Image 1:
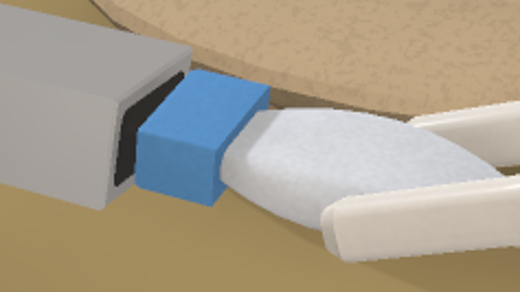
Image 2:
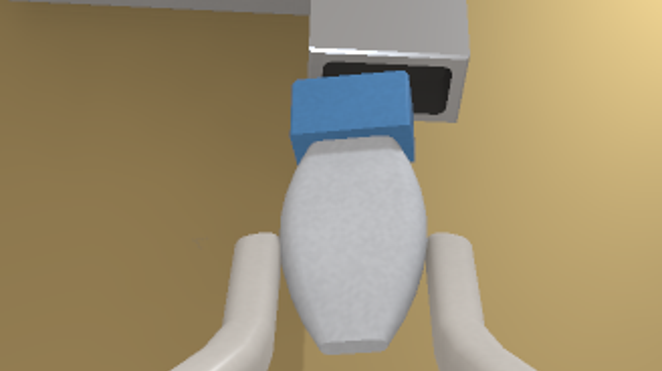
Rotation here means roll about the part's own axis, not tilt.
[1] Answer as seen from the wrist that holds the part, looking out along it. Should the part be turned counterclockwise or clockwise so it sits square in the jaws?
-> Clockwise
